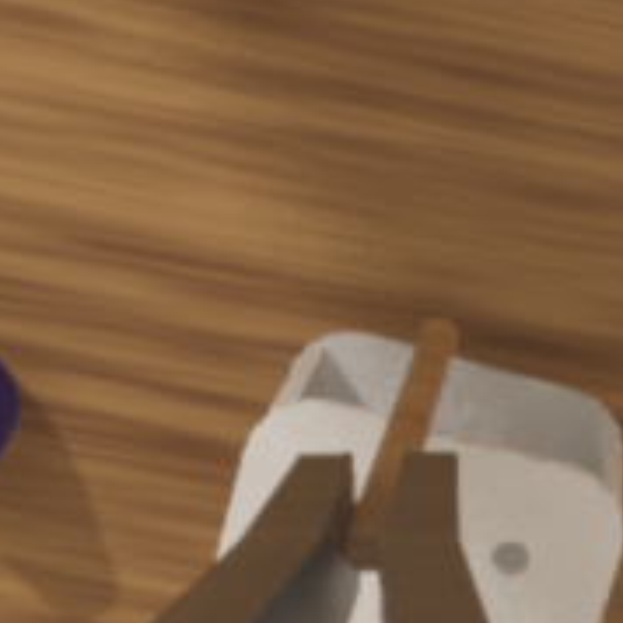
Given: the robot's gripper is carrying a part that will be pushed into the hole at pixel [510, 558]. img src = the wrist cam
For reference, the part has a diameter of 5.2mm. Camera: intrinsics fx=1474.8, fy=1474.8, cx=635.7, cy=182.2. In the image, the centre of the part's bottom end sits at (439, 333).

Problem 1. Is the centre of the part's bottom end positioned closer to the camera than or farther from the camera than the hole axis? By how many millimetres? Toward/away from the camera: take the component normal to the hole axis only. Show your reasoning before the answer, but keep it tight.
Tip at (439, 333), hole at (510, 558)
Gap along the axis ≈ 4.2 mm
Pushed straight in, it lands at (442, 324)
Its miss has a component of 216.7 px closer to the camera
Scale that way ≈ 6.27 px/mm
Offset = 216.7 / 6.27 = 34.6 mm
Final answer: 34.6 mm closer
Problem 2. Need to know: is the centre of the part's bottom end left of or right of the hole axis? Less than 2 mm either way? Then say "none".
left
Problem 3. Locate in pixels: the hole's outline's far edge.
(507, 575)
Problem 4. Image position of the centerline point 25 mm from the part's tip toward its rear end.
(418, 397)
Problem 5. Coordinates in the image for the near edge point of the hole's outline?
(514, 541)
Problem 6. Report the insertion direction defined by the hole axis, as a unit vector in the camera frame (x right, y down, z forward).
[-0.02, -0.22, 0.97]
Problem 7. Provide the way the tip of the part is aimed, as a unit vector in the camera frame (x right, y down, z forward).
[-0.02, -0.22, 0.97]
